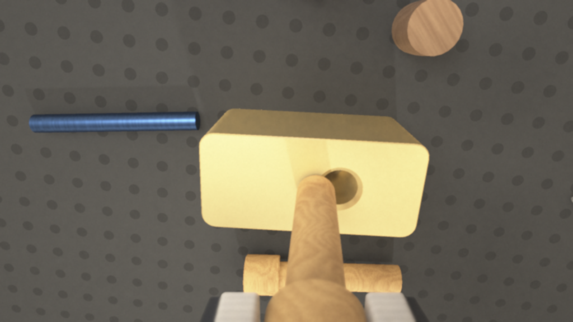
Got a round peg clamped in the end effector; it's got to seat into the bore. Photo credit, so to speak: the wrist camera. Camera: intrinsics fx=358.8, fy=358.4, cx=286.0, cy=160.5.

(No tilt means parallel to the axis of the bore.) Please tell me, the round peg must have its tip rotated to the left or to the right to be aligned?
To the left.

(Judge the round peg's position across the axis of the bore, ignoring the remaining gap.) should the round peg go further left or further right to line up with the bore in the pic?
further right

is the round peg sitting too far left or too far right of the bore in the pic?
too far left

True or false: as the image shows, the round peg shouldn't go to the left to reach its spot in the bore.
True
